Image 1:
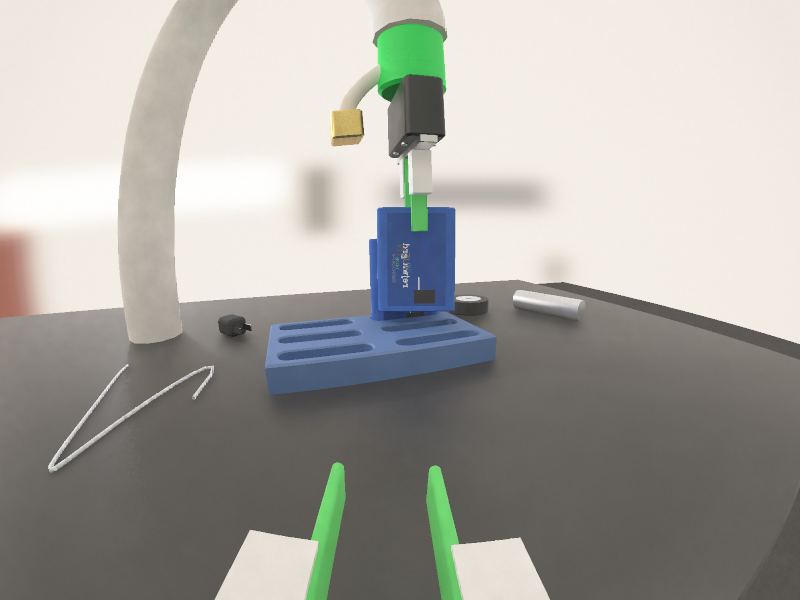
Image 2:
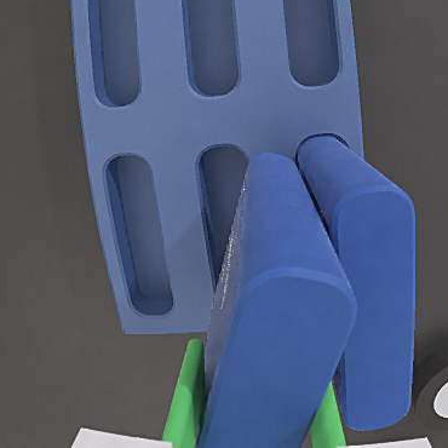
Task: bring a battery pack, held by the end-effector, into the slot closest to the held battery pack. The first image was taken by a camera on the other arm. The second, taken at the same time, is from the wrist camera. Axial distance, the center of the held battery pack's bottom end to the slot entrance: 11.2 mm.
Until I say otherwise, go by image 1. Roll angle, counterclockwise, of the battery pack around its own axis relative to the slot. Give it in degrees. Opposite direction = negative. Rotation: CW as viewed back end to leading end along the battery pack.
-20.4
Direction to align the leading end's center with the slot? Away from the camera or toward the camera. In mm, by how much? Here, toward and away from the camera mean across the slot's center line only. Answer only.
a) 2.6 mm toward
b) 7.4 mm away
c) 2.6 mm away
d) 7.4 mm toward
d
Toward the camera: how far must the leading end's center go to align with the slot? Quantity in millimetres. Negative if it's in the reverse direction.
7.4
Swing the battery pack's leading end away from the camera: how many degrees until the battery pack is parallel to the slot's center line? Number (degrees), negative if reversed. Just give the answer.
0.9
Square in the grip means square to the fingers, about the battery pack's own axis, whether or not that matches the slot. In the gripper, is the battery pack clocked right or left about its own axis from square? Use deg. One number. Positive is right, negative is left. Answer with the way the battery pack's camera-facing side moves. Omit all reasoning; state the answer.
-12.5
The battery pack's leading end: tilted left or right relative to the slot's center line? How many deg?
left, 0.6°
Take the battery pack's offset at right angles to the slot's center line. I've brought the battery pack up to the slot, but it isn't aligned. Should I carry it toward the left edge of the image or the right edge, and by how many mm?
The right edge, 3.1 mm
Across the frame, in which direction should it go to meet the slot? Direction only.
right
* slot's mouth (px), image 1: (420, 324)
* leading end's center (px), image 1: (416, 309)
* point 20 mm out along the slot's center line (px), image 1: (420, 301)
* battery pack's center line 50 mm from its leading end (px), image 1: (416, 250)
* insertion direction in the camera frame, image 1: [0.02, 0.98, 0.19]
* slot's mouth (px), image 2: (231, 235)
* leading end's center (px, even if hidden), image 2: (253, 244)
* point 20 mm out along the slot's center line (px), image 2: (227, 257)
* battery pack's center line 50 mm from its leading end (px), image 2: (253, 325)
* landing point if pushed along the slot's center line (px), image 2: (253, 233)
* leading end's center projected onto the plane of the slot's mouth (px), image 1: (416, 322)
